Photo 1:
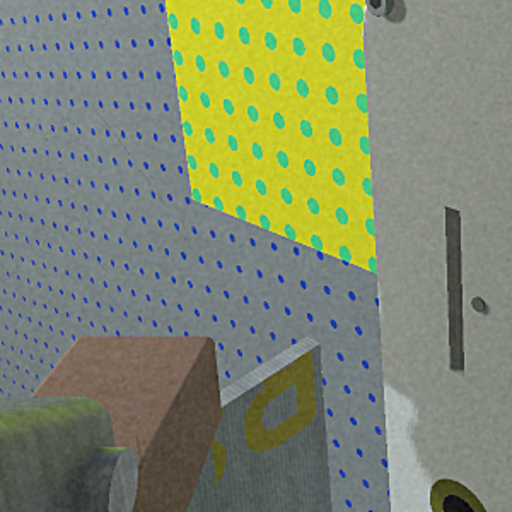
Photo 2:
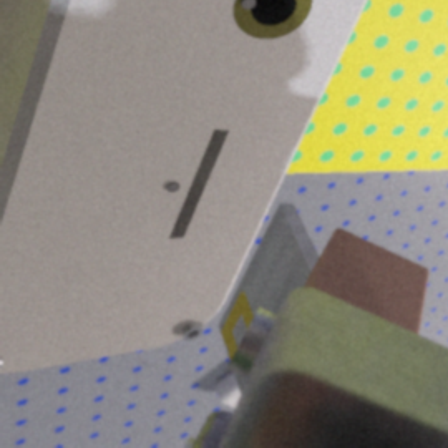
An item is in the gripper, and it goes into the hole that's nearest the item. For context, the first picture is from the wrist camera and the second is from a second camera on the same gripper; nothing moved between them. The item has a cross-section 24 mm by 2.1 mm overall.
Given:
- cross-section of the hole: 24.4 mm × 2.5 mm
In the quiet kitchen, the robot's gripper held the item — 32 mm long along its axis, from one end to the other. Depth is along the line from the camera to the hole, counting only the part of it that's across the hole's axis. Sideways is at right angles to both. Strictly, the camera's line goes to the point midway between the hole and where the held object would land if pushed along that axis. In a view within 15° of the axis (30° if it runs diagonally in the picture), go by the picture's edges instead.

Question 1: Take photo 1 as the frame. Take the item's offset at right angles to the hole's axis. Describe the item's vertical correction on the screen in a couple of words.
Move it up

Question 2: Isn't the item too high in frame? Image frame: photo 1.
No

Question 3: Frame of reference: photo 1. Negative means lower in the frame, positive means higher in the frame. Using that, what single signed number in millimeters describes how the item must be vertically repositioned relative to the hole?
+4.3 mm

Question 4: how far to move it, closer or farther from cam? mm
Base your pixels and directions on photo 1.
closer, 4.5 mm

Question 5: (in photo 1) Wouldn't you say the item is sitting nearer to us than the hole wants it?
No

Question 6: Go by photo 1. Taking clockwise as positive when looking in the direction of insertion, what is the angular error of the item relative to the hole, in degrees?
2°

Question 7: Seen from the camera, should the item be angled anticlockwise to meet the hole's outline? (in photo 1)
Yes
